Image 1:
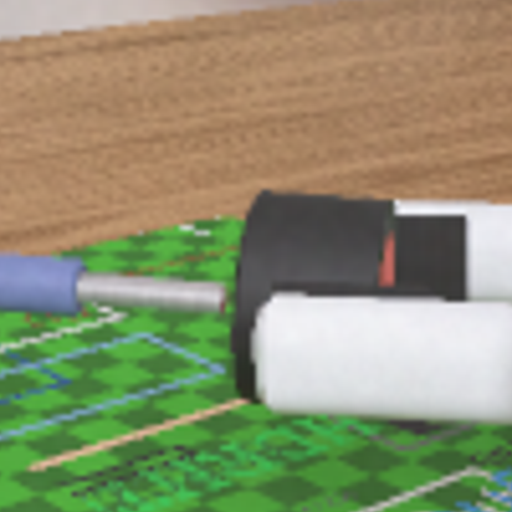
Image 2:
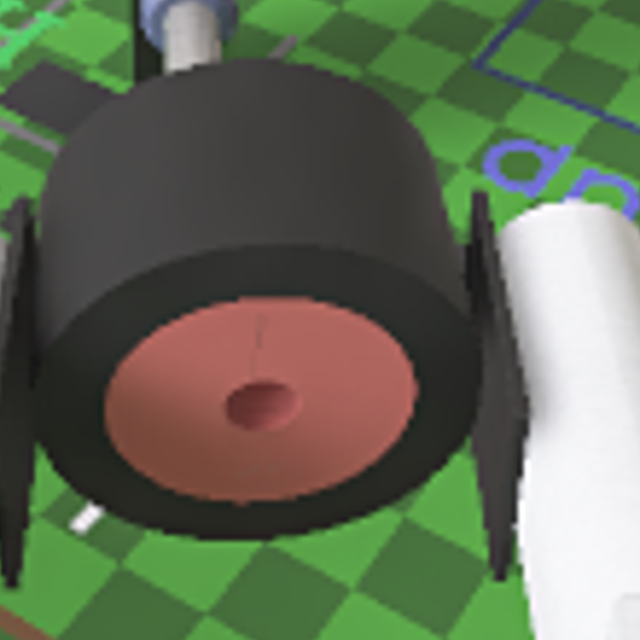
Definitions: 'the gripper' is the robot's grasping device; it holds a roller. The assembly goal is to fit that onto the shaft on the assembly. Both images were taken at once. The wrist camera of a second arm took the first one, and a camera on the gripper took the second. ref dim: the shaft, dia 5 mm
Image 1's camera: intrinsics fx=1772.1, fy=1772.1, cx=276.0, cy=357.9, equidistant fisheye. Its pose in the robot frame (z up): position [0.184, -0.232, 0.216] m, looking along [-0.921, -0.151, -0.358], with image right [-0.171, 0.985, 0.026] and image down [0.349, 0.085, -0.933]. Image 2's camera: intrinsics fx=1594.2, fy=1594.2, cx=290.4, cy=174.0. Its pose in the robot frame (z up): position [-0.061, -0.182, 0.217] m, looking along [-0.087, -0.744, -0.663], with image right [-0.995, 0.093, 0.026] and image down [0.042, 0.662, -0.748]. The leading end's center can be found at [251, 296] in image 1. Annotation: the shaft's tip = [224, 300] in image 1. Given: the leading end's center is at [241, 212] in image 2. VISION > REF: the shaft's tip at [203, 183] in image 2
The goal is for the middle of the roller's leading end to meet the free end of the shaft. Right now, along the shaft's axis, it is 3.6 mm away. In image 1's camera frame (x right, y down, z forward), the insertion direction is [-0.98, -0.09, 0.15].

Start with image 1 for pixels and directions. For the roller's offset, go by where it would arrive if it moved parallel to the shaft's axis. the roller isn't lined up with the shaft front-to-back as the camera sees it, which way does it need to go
forward, toward the camera
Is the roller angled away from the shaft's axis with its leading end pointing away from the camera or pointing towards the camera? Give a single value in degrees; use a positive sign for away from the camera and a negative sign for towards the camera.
0
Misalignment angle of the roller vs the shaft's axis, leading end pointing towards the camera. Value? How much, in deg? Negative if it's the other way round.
0
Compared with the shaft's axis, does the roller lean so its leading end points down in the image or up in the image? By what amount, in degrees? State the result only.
0°
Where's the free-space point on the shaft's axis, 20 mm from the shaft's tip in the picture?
[355, 310]
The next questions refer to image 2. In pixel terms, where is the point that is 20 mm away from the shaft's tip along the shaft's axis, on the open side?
[217, 364]
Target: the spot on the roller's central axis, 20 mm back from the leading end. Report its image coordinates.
[260, 400]
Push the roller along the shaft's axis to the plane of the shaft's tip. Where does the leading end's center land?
[238, 182]
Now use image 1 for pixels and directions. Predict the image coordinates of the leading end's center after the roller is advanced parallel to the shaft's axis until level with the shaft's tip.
[228, 294]
